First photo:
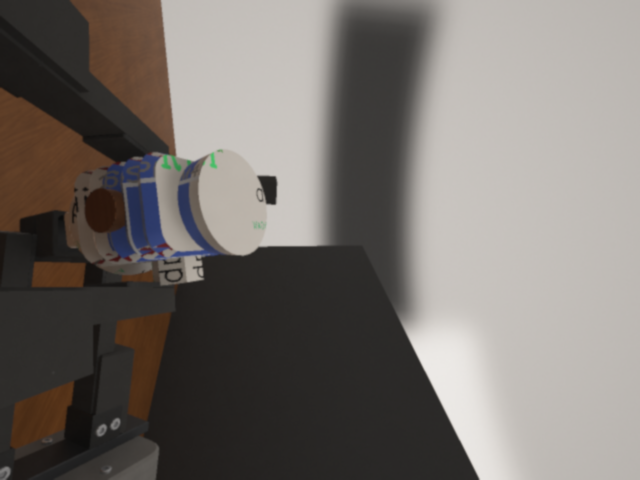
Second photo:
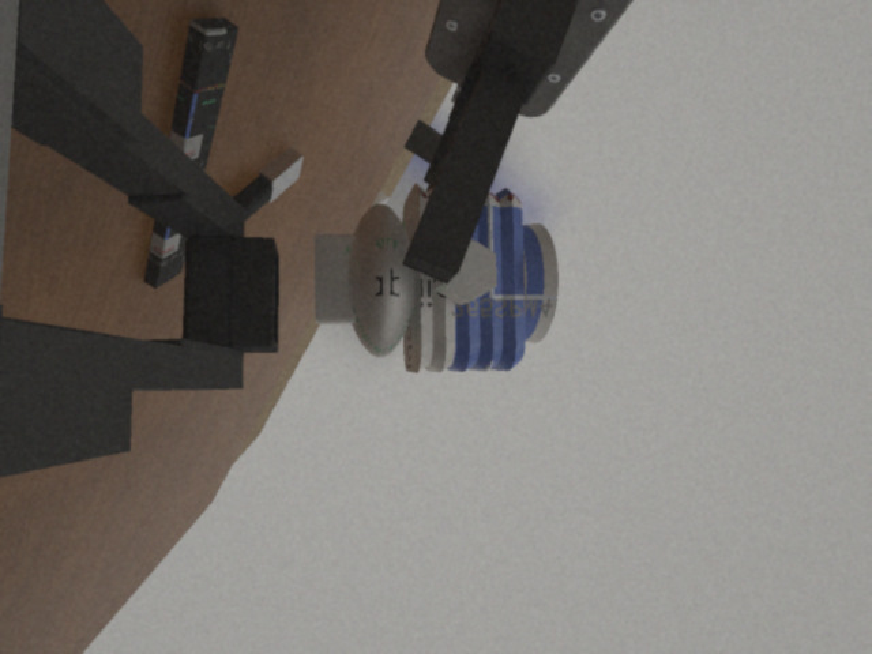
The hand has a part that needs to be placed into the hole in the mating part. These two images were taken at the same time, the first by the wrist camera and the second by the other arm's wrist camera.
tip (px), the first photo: (95, 230)
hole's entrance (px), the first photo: (89, 235)
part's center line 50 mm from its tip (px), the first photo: (188, 212)
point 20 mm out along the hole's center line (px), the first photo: (121, 229)
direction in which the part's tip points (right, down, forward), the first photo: [-0.92, 0.13, 0.38]
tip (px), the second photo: (315, 280)
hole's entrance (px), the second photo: (276, 297)
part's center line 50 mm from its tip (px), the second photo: (470, 282)
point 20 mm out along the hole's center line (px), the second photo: (343, 297)
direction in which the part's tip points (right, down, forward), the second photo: [-0.98, 0.00, -0.22]
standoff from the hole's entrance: 11.4 mm
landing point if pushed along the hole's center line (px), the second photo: (276, 279)
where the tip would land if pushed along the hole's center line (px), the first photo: (77, 234)
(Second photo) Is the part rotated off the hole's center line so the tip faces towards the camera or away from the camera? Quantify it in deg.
0°
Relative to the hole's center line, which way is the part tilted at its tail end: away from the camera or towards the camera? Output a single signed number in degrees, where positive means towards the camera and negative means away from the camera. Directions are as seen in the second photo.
0
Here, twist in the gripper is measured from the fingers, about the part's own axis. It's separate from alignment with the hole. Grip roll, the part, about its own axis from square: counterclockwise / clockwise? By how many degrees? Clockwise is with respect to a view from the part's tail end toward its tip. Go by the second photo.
counterclockwise, 6°
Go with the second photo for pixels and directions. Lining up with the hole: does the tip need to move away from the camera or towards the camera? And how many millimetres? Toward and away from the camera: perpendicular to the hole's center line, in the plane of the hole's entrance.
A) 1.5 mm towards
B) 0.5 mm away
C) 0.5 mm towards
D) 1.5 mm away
A
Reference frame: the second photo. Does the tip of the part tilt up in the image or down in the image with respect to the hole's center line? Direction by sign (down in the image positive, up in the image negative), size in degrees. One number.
0
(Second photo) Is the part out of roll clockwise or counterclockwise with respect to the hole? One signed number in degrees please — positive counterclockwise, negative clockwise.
6
